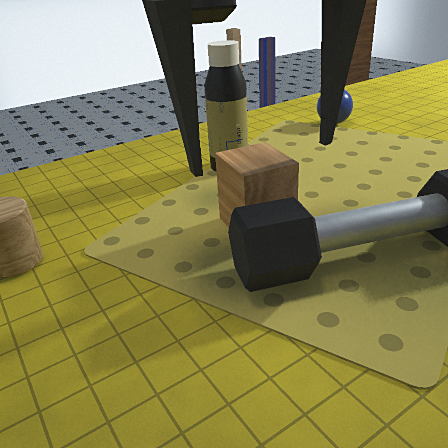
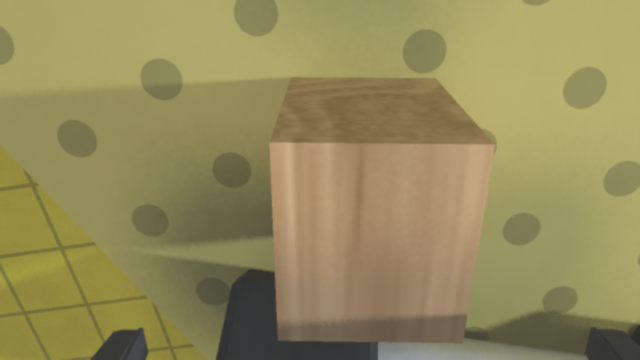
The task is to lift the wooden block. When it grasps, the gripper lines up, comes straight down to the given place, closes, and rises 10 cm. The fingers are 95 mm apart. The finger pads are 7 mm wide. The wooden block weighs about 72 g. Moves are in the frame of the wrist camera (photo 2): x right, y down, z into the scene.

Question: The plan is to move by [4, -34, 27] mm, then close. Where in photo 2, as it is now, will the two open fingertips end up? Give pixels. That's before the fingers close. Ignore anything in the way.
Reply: [194, 182] and [545, 179]

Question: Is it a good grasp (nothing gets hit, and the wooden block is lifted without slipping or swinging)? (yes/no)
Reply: yes
